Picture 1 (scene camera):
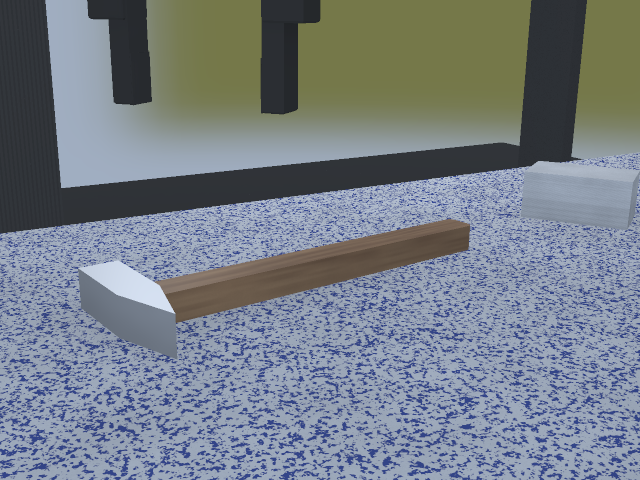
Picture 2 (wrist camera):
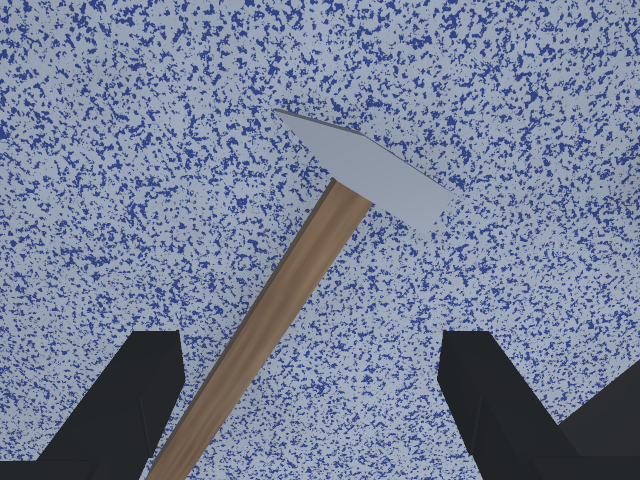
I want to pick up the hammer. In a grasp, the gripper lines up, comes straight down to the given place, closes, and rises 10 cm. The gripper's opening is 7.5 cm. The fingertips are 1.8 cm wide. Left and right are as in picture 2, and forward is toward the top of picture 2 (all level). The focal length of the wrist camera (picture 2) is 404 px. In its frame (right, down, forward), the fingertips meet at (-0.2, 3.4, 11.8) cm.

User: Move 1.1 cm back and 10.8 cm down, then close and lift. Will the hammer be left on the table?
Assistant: No

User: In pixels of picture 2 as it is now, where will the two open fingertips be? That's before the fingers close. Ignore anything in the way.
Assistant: (244, 251) and (379, 251)

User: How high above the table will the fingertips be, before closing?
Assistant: 0.6 cm
